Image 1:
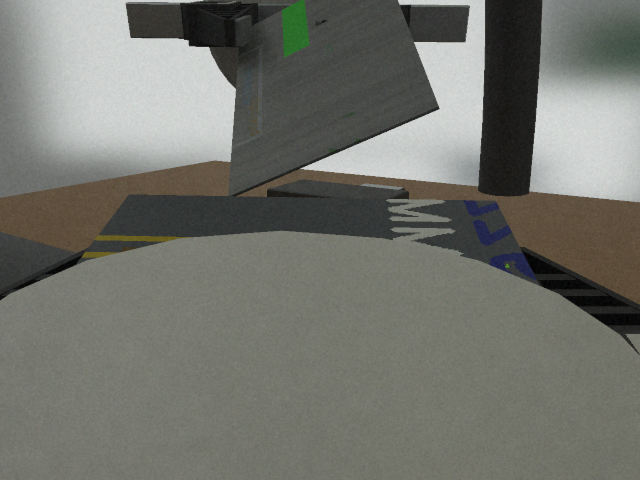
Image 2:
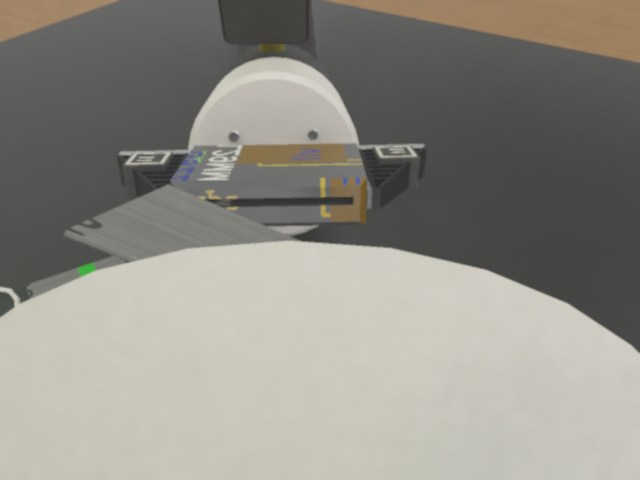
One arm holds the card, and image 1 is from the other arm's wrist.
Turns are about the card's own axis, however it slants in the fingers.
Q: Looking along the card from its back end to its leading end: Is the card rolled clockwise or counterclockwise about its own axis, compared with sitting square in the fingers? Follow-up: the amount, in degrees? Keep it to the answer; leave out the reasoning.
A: clockwise, 25 deg
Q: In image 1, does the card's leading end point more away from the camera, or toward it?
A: toward
